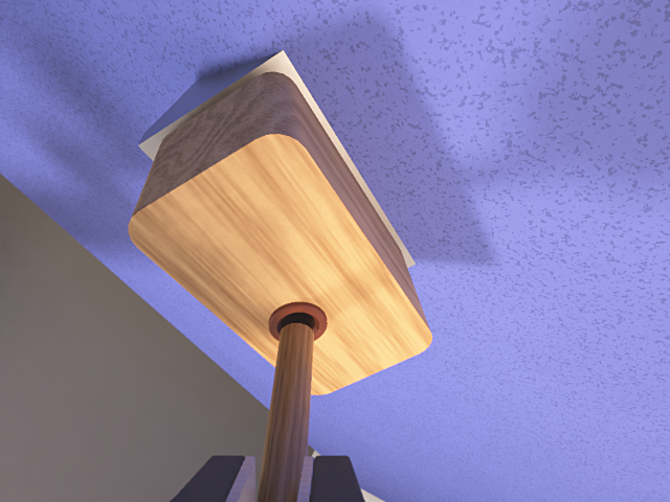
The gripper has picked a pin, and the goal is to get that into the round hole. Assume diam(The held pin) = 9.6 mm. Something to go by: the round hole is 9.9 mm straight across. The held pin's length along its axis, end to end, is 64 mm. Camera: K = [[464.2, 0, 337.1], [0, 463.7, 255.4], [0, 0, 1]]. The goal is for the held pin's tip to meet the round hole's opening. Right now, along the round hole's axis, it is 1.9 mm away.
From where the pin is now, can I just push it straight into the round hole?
Not yet. Tilt the pin's tail end 7° to the right and 3° further from the camera, pivoting on its tip. Shift the pin 0.7 mm nearer to the camera. Then guide it straight in.
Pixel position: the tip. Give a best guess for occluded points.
[297, 333]
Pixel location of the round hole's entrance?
[298, 327]
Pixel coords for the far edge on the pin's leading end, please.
[297, 344]
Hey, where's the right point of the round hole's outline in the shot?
[315, 325]
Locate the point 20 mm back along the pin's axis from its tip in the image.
[291, 392]
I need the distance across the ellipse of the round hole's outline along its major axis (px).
35
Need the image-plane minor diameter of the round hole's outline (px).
23
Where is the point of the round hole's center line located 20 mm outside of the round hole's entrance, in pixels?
[302, 386]
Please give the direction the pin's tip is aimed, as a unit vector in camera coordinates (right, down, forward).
[0.00, -0.59, 0.81]
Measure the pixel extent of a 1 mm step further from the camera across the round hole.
2.4
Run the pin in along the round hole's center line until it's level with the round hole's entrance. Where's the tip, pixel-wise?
[296, 328]
